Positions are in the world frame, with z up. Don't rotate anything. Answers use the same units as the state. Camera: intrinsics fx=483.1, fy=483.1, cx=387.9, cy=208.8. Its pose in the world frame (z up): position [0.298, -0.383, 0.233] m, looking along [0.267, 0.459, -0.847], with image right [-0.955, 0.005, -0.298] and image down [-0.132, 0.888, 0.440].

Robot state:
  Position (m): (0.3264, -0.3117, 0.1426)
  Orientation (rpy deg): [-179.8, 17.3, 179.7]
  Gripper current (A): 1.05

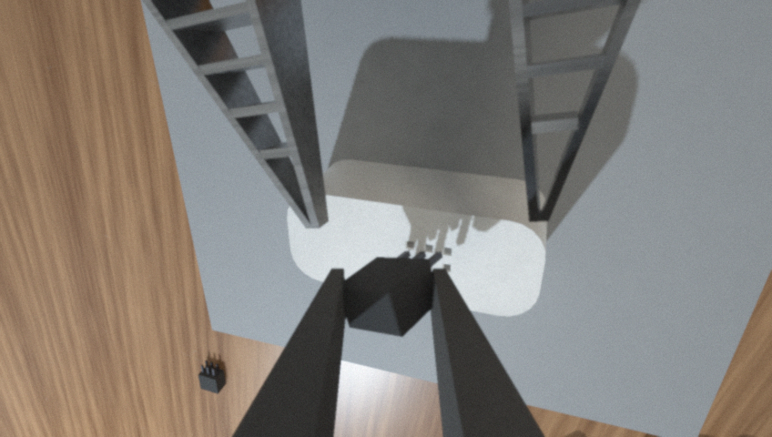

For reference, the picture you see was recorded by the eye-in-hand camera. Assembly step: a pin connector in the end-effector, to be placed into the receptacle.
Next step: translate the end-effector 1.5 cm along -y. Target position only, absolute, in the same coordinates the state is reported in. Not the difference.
(0.3264, -0.3267, 0.1426)

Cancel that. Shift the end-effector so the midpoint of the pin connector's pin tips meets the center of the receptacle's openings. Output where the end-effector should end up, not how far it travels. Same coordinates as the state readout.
(0.3264, -0.3119, 0.1398)
